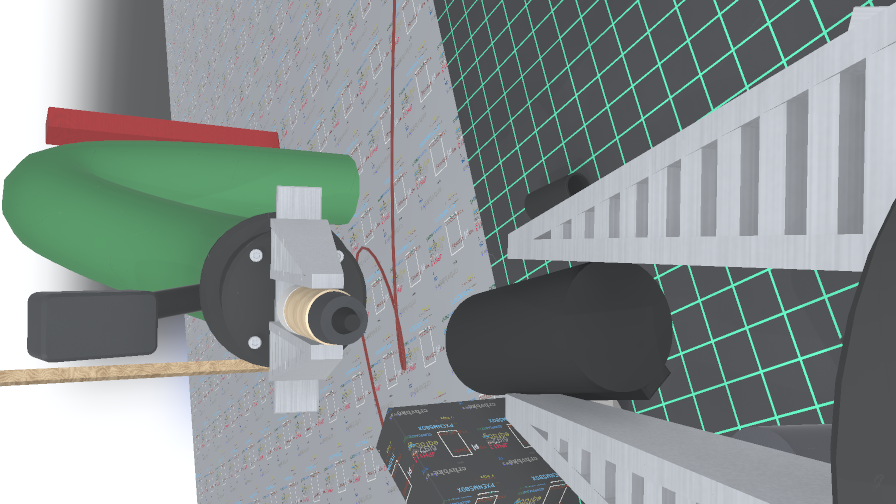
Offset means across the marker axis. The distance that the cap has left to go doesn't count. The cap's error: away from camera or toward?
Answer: Away from the camera.
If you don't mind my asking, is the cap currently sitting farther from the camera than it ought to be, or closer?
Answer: farther
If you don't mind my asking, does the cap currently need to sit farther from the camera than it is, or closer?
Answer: closer
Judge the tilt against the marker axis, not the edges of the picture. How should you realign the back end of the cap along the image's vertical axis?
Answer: Tilt it down
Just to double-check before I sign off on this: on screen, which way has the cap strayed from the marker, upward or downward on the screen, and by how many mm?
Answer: Upward, 3.4 mm
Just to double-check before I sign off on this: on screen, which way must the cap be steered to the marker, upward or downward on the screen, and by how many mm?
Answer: Downward, 3.4 mm
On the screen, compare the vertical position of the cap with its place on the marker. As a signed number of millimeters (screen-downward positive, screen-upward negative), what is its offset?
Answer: -3.4 mm
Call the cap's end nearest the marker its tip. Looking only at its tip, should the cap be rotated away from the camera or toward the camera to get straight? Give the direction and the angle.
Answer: Toward the camera, 3.4°
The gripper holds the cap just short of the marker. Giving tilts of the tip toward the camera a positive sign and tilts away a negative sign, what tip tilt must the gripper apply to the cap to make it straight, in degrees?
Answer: +3.4°
